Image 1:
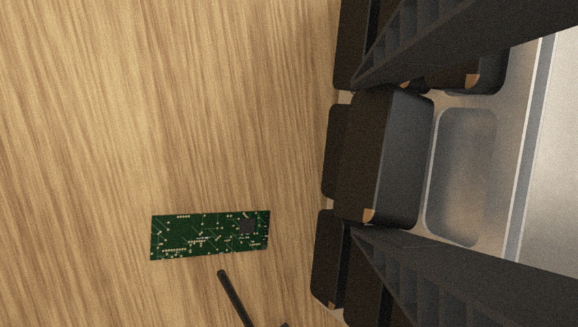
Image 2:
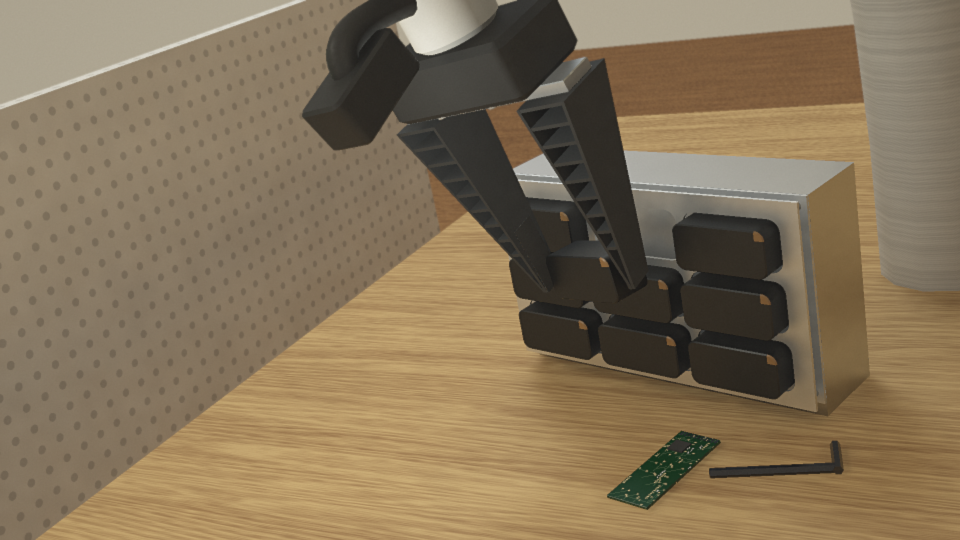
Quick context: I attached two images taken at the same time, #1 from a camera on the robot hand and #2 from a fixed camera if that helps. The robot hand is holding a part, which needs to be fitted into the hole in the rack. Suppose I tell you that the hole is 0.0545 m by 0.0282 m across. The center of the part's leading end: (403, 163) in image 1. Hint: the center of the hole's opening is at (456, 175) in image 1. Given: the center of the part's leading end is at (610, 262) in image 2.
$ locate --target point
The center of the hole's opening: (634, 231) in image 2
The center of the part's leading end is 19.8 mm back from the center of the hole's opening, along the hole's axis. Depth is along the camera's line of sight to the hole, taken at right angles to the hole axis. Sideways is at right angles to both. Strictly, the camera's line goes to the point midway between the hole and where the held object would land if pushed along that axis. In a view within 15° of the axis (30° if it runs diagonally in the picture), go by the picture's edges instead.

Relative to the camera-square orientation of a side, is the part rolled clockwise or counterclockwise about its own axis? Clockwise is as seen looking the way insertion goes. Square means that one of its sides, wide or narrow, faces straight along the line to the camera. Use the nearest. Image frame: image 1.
Counterclockwise
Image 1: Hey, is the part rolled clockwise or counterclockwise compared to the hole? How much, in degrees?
Counterclockwise, 9.2°
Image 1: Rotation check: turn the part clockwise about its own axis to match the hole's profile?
Yes
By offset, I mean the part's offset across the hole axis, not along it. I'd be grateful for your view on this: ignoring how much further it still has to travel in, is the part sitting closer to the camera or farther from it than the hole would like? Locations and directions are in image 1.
farther
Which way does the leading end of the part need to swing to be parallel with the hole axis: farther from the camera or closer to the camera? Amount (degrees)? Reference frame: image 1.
Farther, 1.2°
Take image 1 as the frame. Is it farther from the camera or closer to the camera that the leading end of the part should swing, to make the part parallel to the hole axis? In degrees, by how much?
Farther, 1.2°
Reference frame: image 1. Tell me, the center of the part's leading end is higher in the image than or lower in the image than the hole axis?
Higher
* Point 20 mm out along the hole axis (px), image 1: (420, 175)
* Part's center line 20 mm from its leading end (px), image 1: (364, 152)
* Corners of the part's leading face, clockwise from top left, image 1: (392, 106), (435, 98), (416, 230), (373, 222)
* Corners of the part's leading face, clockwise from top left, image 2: (573, 240), (636, 242), (649, 285), (586, 281)
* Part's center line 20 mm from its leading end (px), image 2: (582, 277)
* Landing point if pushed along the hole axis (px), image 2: (632, 248)
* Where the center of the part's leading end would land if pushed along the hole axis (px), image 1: (437, 164)
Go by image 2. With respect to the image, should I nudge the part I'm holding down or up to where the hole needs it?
up
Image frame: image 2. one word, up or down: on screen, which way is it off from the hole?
down
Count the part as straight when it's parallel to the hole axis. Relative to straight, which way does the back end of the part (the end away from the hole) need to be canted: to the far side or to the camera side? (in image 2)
Camera side
